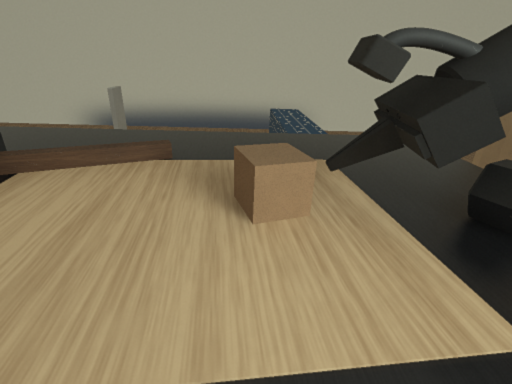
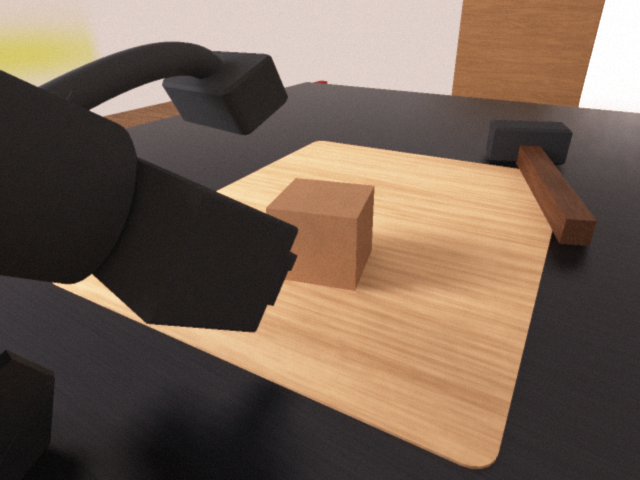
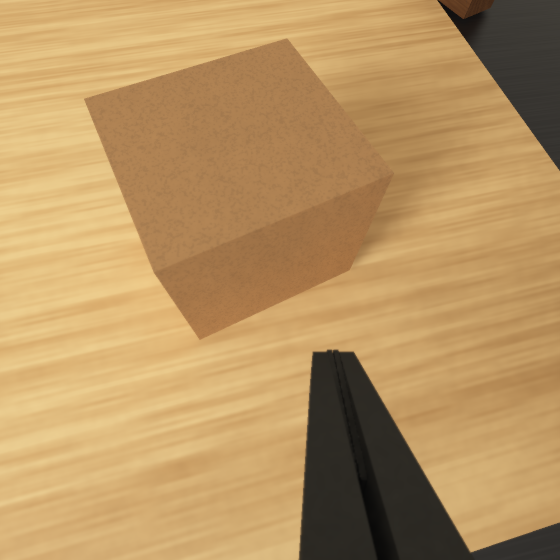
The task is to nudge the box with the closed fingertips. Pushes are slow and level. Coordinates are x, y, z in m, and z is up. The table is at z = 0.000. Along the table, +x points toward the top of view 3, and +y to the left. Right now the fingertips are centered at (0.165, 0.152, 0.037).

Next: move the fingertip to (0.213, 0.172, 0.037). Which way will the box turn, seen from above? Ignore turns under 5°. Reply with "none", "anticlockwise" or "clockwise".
none
